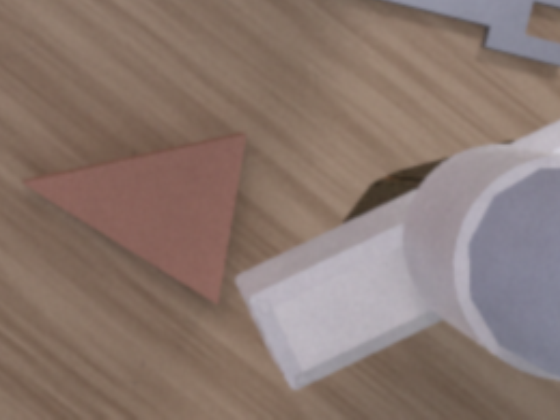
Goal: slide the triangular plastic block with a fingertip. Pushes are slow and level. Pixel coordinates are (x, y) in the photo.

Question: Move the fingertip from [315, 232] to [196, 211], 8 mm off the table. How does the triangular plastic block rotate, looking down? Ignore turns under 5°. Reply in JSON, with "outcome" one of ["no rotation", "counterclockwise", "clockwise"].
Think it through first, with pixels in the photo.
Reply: In the photo, it goes mostly left.
The center of mass is at [160, 204].
The push's line passes through the center of mass.
Pushing left, through the center of mass, slides it with almost no turn.
Answer: {"outcome": "no rotation"}
